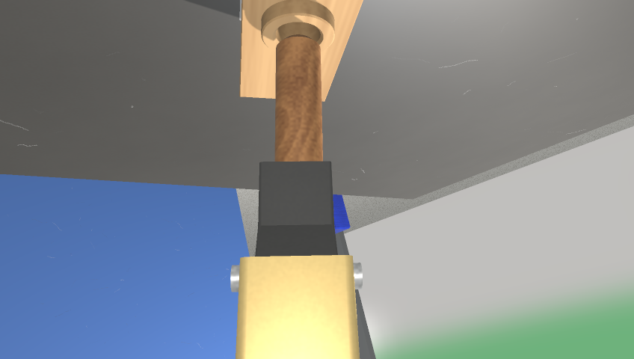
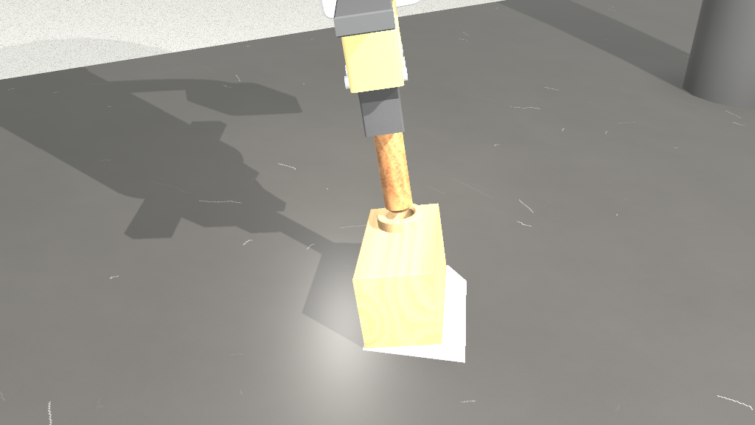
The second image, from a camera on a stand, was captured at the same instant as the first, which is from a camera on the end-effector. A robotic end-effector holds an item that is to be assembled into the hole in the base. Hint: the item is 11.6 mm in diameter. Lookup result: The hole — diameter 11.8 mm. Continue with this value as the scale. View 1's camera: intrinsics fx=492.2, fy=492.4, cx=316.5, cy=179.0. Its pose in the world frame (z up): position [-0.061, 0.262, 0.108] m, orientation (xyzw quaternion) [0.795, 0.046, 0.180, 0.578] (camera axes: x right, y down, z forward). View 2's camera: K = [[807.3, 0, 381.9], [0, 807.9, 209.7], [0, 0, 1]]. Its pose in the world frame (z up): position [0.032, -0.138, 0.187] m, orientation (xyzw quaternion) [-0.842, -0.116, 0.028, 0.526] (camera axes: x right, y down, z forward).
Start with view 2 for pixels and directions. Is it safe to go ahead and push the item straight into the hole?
Yes. It's lined up and straight, so push it straight in.
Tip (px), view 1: [298, 43]
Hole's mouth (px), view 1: [298, 37]
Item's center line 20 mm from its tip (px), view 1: [298, 113]
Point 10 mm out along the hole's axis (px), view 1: [298, 71]
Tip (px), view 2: [399, 208]
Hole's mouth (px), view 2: [399, 212]
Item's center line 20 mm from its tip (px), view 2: [392, 163]
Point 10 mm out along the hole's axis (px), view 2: [396, 190]
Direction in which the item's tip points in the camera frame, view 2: [0.14, 0.90, 0.42]
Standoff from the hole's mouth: 0.0018 m
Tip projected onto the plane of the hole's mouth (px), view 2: [399, 212]
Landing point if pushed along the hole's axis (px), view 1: [298, 37]
